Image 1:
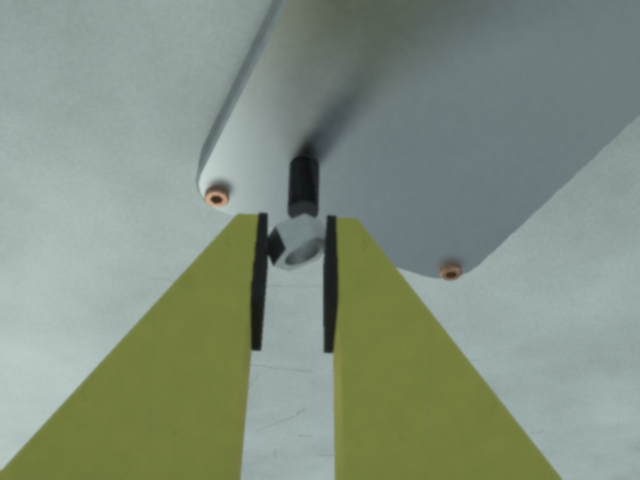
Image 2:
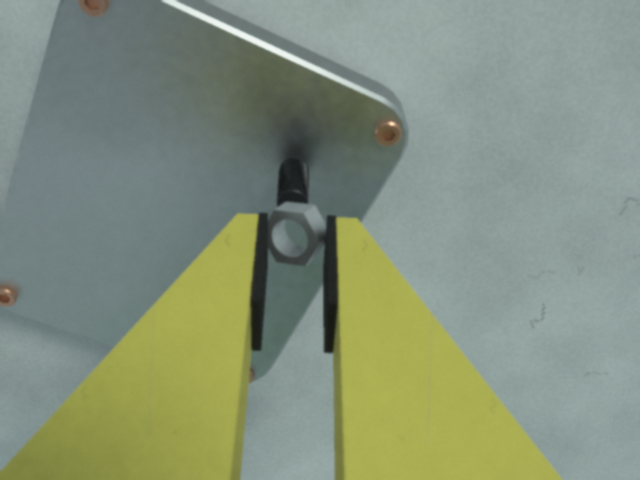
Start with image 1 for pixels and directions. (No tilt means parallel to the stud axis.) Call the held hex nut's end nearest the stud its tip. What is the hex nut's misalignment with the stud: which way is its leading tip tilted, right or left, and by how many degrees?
Left, 24 degrees

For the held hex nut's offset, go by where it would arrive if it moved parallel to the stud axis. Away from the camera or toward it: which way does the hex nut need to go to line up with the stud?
away

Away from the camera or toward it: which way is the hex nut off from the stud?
toward

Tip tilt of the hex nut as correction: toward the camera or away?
As correction, the tip should be tilted 13° away from the camera.

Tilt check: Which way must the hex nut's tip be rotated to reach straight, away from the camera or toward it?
The tip must be rotated 13° away from the camera.

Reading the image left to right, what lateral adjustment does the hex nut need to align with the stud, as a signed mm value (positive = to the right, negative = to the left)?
+1.9 mm
